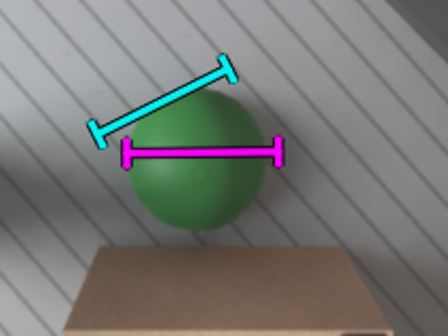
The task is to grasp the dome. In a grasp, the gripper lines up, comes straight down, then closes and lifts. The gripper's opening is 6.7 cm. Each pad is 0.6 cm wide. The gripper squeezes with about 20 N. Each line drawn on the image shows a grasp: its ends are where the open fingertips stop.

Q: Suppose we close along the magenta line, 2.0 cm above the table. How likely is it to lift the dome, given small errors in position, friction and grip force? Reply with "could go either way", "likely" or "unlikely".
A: unlikely
